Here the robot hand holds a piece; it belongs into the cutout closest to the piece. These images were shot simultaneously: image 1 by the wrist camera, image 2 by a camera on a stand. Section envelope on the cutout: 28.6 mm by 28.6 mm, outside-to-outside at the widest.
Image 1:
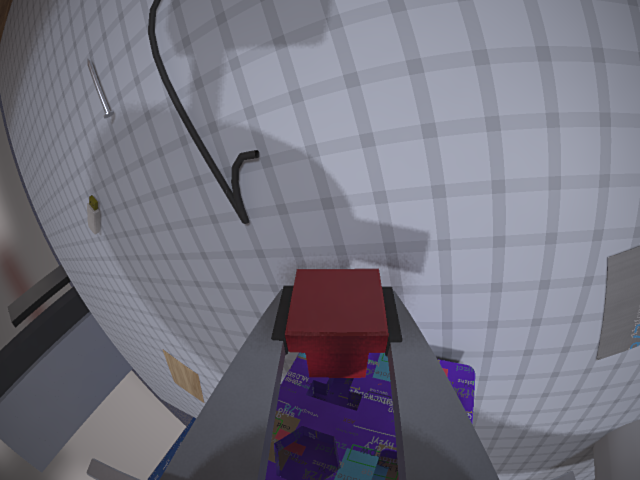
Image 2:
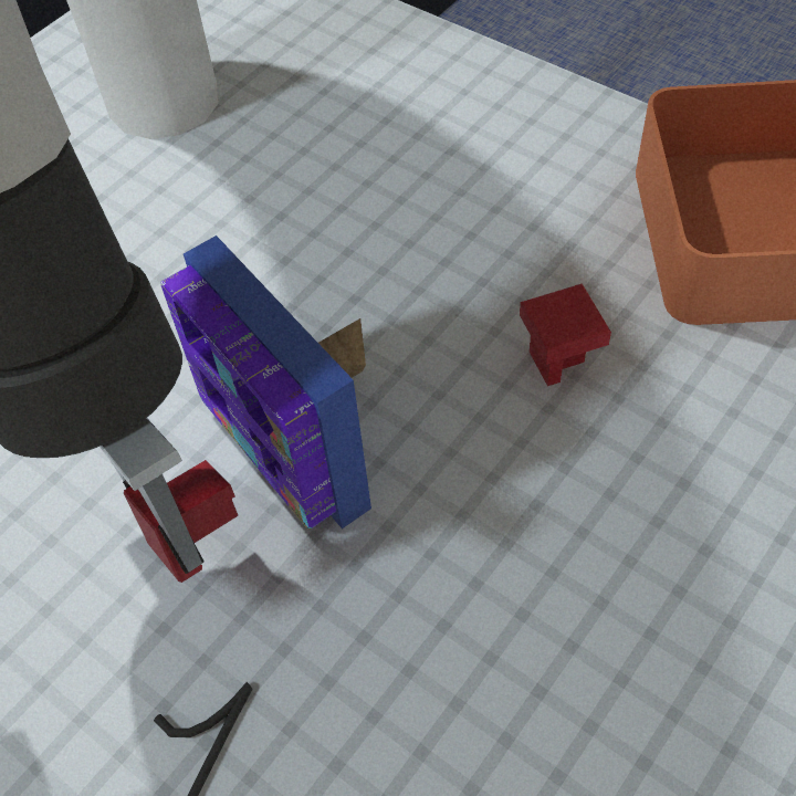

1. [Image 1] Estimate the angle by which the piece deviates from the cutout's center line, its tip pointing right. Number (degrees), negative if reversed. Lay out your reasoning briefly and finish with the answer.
Tip at (337, 355)
30 mm back along its center line: (337, 315)
If it were straight, that would be at (338, 312)
The difference has a component of 1.3 px left
At about 2.41 px/mm, that's 1.3 / 2.41 = 0.5 mm
Its rear end leans asin(0.5 / 30) = 1° that way, so its tip points right
=> 1

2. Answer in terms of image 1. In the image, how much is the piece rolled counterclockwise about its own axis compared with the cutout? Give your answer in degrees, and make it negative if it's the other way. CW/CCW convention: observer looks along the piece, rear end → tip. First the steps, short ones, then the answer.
Across its tip, its midline runs from (311, 354) to (364, 354)
Matched to the cutout, that would run from (313, 347) to (363, 361)
So it's rolled about 18° counterclockwise
=> 18

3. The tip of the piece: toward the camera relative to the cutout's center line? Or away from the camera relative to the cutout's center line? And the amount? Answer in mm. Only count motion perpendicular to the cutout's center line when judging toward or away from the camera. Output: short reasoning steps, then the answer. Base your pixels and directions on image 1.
Image 1: tip at (337, 355), cutout at (339, 382)
Image 2: tip at (225, 491), cutout at (268, 460)
Let g be the gap along the axis, d the offset away from image 1's camera, and s the offset to the right in image 1
s ≈ -1.6 mm
In image 1 it looks 13.4 mm out along the axis: 0.51 g + 0.86 d + 0.01 s = 13.4
In image 2 it looks 24.9 mm out along the axis: 0.98 g + 0.12 d + 0.14 s = 24.9
Solving: g = 25.6 mm, d = 0.4 mm
=> away, 0.4 mm

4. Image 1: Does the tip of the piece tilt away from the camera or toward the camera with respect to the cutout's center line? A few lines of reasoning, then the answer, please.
If it were straight, the piece would be seen about 36° from end-on
It's seen about 33° from end-on
Its rear end leans 36 - 33 = 3° toward the camera, so its tip points away from the camera
=> away
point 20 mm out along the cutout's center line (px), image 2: (233, 483)
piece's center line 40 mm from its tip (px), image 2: (152, 536)
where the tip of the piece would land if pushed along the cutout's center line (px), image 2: (270, 462)
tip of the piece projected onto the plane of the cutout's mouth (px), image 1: (336, 381)

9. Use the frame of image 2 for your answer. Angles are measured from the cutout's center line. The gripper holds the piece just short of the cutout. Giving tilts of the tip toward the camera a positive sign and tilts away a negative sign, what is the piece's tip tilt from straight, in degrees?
-3°

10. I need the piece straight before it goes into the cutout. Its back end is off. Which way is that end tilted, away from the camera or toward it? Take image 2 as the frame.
Toward the camera.
